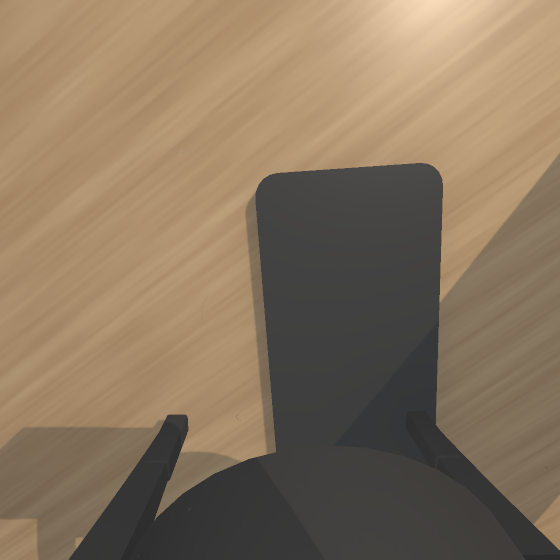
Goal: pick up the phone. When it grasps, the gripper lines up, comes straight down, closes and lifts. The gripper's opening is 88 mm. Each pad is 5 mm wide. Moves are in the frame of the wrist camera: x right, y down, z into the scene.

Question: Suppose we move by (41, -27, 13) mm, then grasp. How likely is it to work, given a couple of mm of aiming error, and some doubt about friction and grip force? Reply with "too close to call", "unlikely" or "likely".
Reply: unlikely

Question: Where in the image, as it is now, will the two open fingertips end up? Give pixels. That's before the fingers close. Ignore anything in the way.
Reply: (289, 347) and (486, 345)

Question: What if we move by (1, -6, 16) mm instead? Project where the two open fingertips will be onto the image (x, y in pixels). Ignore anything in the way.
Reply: (200, 394) and (395, 392)

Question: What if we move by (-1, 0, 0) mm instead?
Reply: (186, 422) and (403, 419)
